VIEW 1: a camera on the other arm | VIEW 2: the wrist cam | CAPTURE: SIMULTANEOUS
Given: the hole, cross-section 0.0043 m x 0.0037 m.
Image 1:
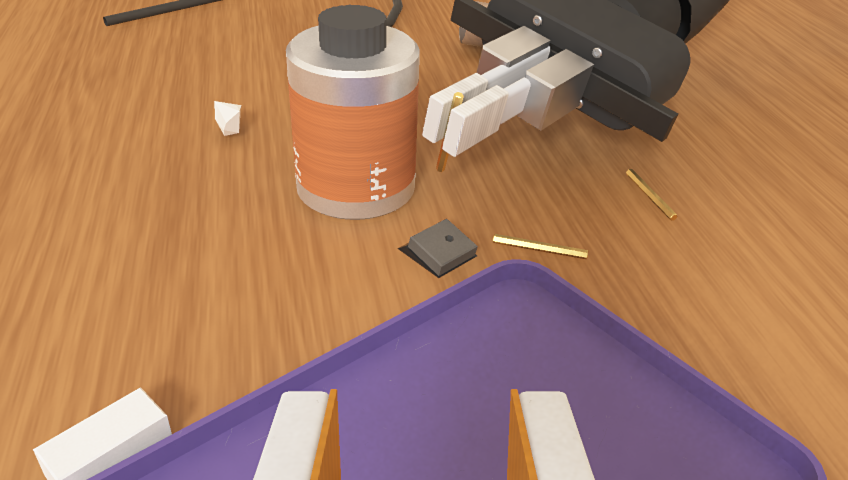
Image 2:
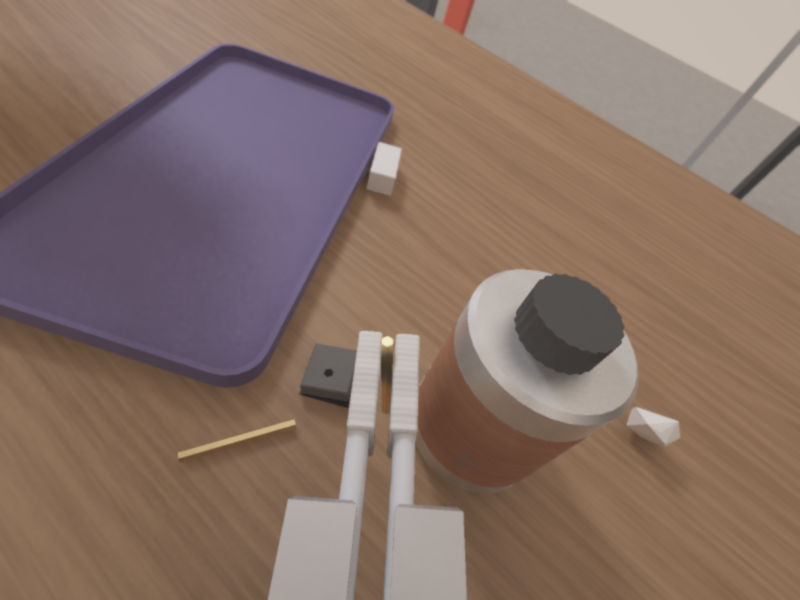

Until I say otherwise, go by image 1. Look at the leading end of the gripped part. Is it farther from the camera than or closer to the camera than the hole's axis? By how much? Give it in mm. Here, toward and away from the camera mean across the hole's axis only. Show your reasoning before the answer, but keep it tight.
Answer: Image 1: tip at x=440, y=169, hole at x=449, y=238
Image 2: tip at x=386, y=409, hole at x=328, y=372
Let g be the gap along the axis, d the offset away from image 1's camera, and s the offset to the right in image 1
s ≈ -11.3 mm
In image 1 it looks 27.9 mm out along the axis: 0.72 g + 0.7 d + 0.02 s = 27.9
In image 2 it looks -16.4 mm out along the axis: 0.53 g - 0.82 d - 0.21 s = -16.4
Solving: g = 10.3 mm, d = 29.6 mm
Answer: farther, 29.6 mm
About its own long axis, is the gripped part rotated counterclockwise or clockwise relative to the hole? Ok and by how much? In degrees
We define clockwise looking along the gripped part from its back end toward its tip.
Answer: Can't tell exactly from this view: somewhere between 16° clockwise and 12° counterclockwise. I'd look again from closer, or from another side.
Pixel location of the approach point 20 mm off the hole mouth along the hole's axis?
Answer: x=459, y=204
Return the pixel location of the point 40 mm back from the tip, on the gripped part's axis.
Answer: x=458, y=95
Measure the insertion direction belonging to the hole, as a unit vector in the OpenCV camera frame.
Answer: [-0.17, 0.69, 0.71]
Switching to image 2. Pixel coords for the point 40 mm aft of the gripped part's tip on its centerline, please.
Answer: x=387, y=342
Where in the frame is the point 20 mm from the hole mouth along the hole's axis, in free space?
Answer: x=324, y=344
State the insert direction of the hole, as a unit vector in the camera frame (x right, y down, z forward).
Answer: [-0.05, 0.65, 0.75]
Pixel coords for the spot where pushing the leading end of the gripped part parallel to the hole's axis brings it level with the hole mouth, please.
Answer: x=385, y=422
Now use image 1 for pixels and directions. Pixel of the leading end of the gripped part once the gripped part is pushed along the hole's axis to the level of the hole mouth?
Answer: x=435, y=187
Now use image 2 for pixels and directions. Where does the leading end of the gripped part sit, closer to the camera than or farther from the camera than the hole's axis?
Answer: closer
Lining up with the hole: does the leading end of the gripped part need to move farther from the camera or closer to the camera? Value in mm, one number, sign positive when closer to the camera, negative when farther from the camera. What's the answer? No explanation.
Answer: -23.7
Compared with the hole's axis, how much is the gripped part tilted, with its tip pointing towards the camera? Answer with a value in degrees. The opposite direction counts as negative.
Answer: 1
